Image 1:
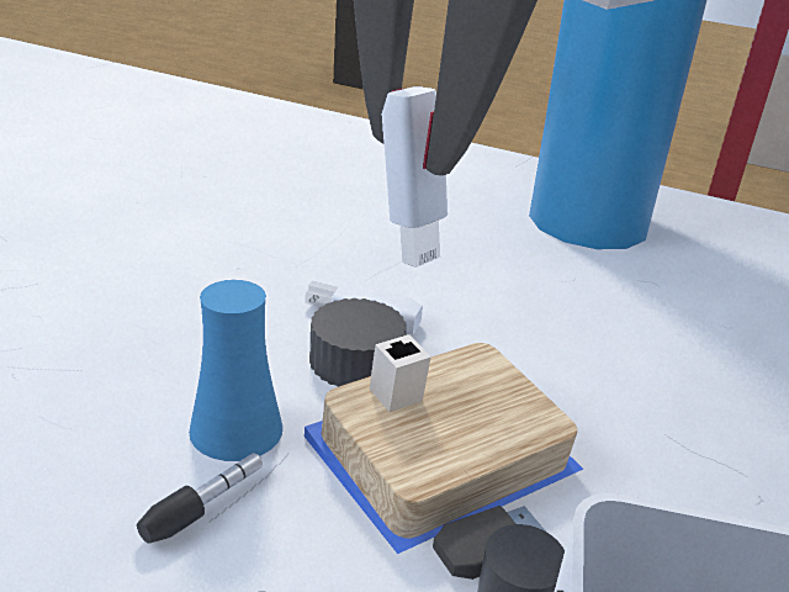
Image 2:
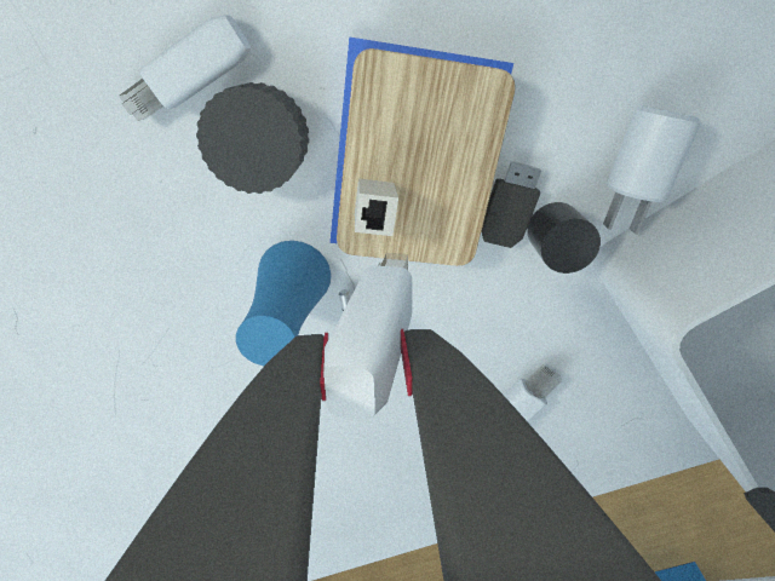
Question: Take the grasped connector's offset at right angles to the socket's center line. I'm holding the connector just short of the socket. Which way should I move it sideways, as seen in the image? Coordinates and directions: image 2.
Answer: Left.
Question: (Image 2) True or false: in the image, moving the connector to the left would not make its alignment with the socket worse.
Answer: True
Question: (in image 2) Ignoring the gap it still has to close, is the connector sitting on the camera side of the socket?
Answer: No
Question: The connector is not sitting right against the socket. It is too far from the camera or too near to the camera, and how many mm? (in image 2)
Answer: Too far from the camera, by 3.5 mm.
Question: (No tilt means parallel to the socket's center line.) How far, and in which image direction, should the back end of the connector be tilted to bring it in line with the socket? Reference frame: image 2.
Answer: 15° to the right
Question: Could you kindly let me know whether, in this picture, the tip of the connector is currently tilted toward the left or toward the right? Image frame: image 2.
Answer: The tip is tilted toward the right.
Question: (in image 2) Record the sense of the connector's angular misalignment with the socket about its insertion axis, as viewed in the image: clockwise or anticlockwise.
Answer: anticlockwise
